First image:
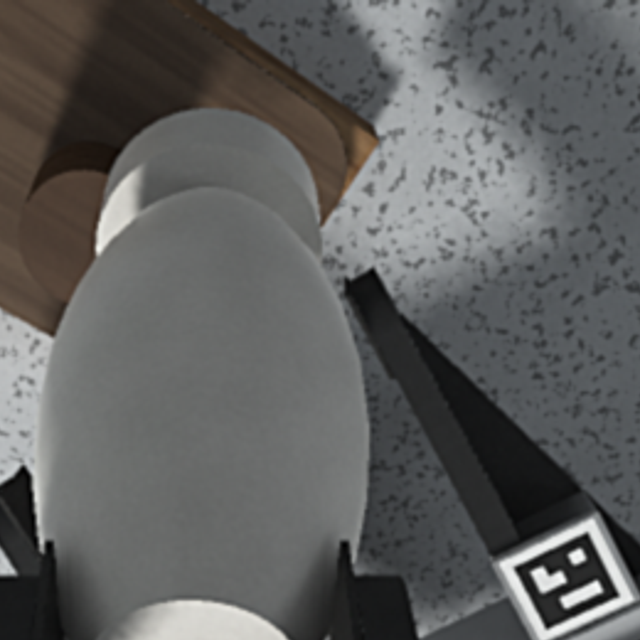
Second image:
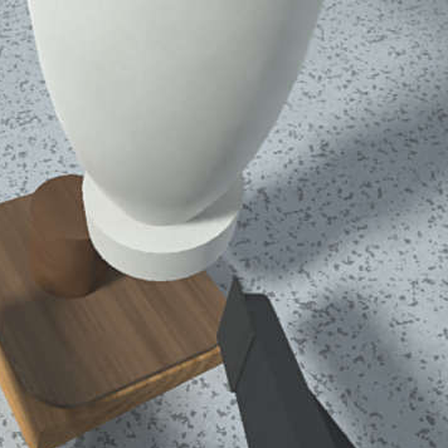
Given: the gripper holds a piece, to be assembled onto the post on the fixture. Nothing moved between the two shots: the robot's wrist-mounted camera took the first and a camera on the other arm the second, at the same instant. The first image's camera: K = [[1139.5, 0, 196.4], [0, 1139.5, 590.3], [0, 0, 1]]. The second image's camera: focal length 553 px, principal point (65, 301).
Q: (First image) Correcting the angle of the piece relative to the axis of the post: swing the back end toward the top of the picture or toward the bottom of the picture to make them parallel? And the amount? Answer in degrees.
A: Up, 13°
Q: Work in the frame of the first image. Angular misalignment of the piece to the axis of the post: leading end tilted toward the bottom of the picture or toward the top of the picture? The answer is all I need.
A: Up
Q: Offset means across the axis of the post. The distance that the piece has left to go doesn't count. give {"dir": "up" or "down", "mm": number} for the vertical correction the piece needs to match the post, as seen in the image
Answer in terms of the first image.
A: {"dir": "down", "mm": 4.2}
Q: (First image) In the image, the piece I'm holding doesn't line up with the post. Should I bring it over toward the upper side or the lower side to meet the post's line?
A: lower
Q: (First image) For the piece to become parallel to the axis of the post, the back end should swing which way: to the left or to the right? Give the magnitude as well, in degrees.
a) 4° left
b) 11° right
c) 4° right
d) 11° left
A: c
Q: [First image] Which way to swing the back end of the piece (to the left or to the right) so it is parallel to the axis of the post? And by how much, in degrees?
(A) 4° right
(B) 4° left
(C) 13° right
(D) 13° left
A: A
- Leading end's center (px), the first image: (210, 215)
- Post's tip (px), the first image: (85, 240)
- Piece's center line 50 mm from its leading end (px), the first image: (202, 429)
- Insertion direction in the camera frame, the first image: [-0.05, -0.52, 0.85]
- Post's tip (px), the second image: (75, 205)
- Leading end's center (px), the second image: (160, 217)
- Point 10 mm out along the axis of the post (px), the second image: (78, 170)
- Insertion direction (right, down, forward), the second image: [-0.05, 0.56, 0.83]
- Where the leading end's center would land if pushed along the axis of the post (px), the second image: (156, 228)
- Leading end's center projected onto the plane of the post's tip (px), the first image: (209, 209)
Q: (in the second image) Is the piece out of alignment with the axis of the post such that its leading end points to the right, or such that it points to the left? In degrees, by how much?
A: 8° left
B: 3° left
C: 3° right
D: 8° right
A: D
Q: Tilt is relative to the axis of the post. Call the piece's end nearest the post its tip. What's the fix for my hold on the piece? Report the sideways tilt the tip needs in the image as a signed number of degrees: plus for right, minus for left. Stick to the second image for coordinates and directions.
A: -8°
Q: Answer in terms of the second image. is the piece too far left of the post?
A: no
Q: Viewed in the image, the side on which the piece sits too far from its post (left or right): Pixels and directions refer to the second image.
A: Right
